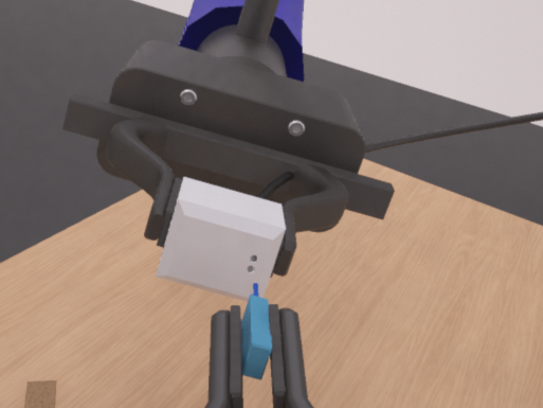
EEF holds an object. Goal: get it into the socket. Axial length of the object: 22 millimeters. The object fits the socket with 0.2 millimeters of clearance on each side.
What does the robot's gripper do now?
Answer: It's lined up and straight, so push it straight in.
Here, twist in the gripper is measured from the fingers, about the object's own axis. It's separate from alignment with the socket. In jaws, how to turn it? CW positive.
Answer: -19°
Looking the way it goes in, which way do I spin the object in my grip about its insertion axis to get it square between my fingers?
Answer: Counterclockwise
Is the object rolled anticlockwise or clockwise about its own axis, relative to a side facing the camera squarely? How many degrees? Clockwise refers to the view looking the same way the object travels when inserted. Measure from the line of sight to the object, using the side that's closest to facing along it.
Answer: 19 deg clockwise
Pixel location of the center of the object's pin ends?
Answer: (253, 290)
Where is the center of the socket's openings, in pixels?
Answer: (252, 264)
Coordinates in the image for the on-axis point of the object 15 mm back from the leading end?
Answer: (255, 336)
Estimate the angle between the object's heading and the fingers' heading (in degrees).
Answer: 17
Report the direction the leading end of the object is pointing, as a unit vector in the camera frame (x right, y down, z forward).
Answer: [0.01, -0.17, 0.99]
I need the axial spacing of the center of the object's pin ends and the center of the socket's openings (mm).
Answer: 10.9
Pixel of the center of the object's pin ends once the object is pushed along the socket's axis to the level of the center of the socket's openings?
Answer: (252, 264)
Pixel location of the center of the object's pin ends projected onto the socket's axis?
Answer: (253, 290)
